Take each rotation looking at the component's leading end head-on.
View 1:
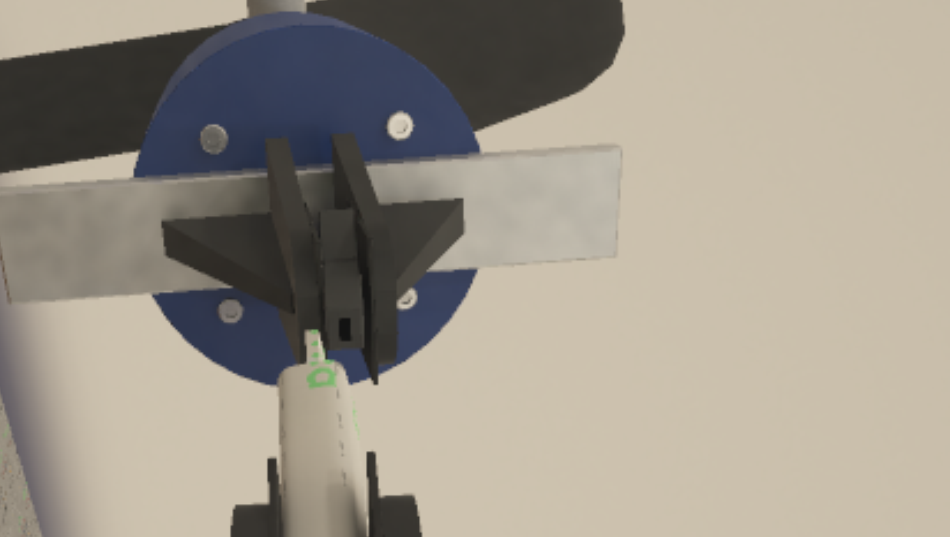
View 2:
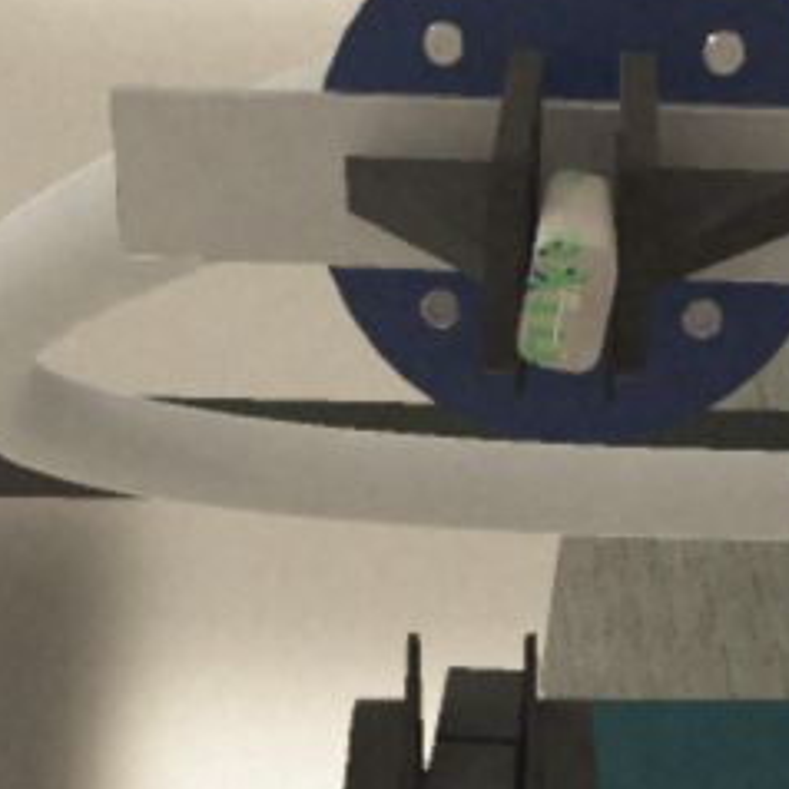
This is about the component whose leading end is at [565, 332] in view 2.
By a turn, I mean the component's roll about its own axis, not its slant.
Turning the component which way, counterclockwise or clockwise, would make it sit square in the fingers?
Counterclockwise
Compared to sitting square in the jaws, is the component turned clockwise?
Yes
